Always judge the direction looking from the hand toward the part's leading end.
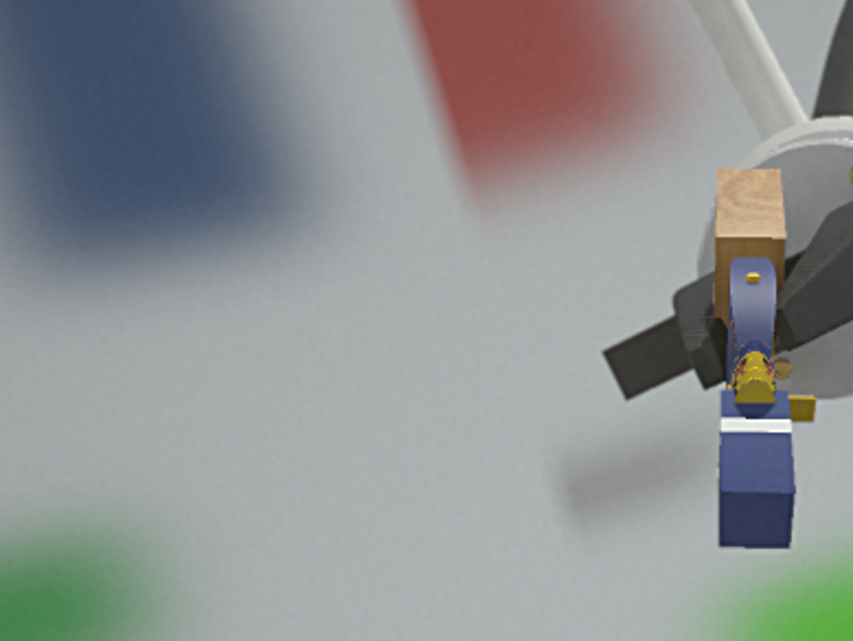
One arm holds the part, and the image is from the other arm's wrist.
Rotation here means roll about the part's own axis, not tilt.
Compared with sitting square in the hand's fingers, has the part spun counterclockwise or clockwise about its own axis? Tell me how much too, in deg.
Counterclockwise, 30 deg

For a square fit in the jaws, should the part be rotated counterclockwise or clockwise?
Clockwise

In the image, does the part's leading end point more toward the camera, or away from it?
Toward
